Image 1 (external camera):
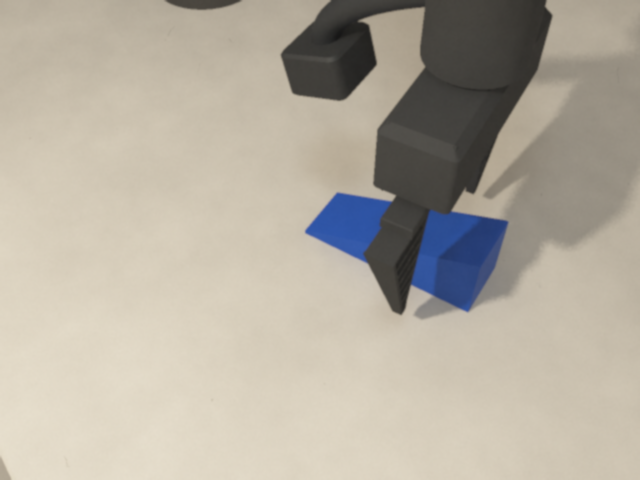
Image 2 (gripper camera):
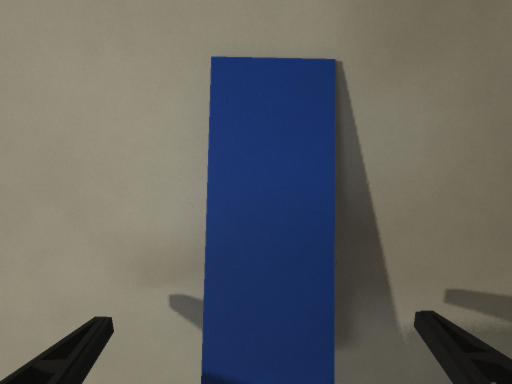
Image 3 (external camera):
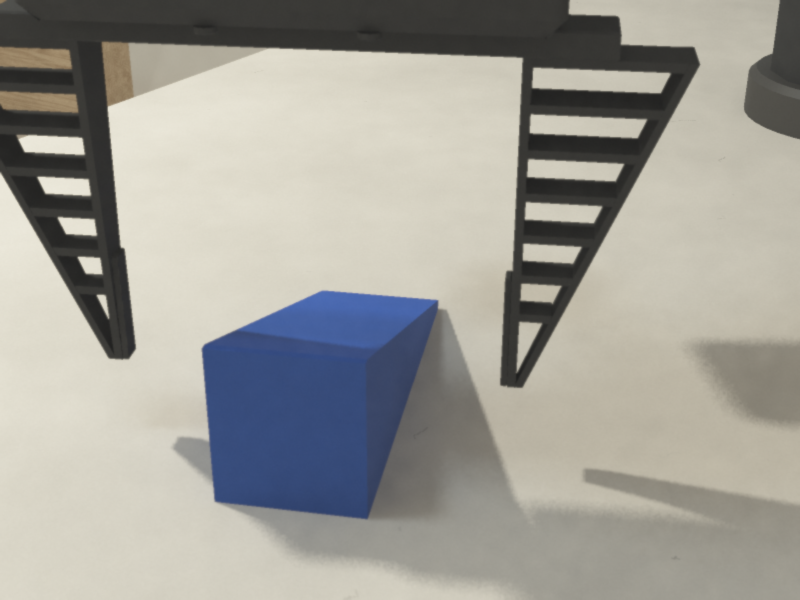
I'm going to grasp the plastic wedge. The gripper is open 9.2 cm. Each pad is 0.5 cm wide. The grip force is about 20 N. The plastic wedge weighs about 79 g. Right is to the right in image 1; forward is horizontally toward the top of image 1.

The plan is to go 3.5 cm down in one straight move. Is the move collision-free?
No.
